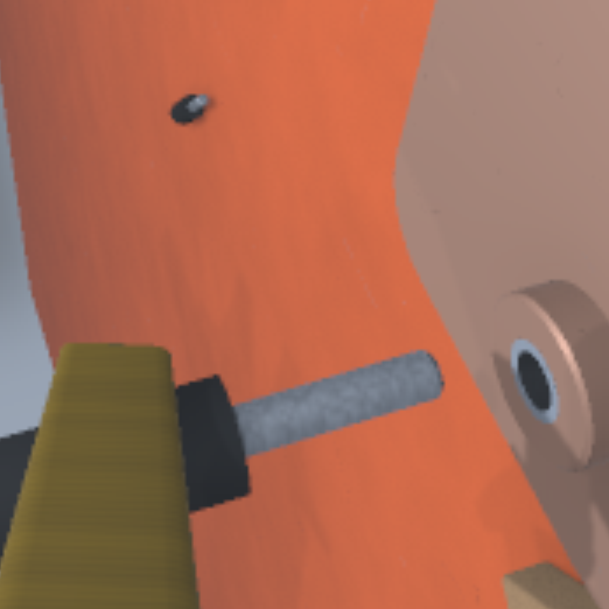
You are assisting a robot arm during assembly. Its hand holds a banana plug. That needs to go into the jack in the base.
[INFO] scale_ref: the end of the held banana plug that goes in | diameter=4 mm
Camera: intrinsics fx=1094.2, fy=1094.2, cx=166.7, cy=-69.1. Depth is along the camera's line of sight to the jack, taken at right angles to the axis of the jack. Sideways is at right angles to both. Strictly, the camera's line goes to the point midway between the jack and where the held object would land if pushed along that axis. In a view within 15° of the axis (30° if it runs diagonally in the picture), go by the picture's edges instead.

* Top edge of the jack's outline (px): (523, 350)
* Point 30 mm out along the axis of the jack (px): (180, 482)

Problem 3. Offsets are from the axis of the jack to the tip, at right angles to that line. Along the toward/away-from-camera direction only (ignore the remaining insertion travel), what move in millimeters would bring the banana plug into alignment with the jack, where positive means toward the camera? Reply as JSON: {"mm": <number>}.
{"mm": 4.6}
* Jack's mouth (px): (534, 380)
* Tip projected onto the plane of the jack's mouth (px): (498, 354)
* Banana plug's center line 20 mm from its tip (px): (209, 440)
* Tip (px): (436, 371)
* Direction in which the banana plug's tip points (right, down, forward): [0.96, -0.21, 0.17]
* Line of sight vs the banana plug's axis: 73.3°
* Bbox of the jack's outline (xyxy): [517, 350, 551, 411]

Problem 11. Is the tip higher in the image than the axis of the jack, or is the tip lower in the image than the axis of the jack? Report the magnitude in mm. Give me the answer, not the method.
2.7 mm higher

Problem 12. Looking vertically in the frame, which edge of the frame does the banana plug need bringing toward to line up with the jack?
The bottom edge

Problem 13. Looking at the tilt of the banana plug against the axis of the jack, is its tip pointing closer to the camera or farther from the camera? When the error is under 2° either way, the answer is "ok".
Closer
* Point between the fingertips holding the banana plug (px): (116, 403)
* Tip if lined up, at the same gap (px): (468, 399)
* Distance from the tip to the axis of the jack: 5.3 mm
